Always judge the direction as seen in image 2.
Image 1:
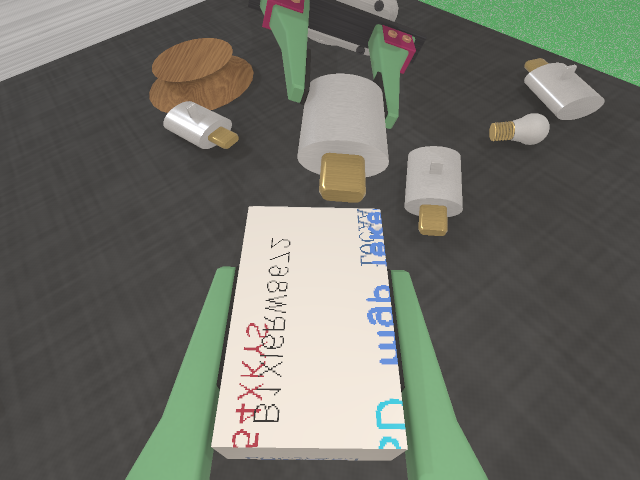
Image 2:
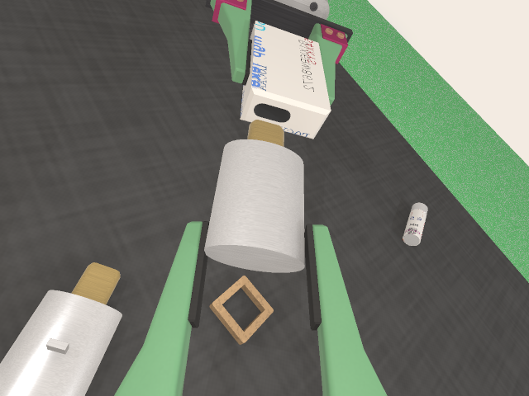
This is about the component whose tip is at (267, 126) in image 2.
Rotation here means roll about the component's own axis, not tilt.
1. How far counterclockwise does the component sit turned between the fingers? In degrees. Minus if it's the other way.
-15
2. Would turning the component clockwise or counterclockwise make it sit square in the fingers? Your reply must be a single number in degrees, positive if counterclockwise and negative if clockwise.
15
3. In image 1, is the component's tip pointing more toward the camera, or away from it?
toward
